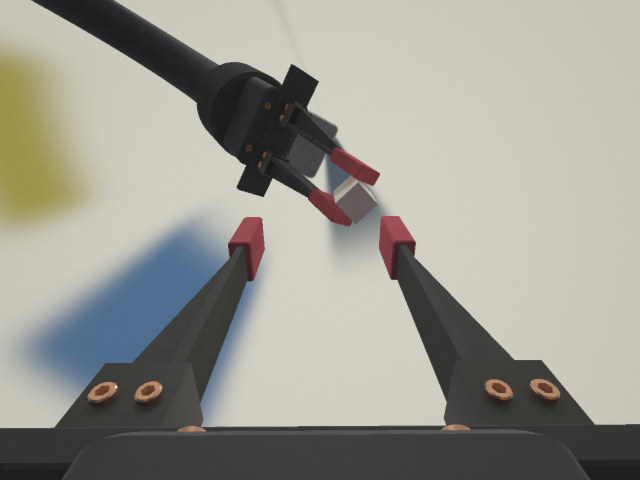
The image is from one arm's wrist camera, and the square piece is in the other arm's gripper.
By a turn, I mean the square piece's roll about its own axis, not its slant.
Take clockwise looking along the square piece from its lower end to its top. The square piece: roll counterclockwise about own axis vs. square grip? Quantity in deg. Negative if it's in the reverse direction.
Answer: -19
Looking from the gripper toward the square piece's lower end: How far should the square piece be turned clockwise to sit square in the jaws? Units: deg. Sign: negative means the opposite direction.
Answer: 19
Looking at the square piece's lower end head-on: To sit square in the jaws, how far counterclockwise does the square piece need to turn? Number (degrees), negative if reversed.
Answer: 19
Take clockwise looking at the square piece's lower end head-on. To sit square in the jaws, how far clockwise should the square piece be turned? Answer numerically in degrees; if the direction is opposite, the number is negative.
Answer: -19
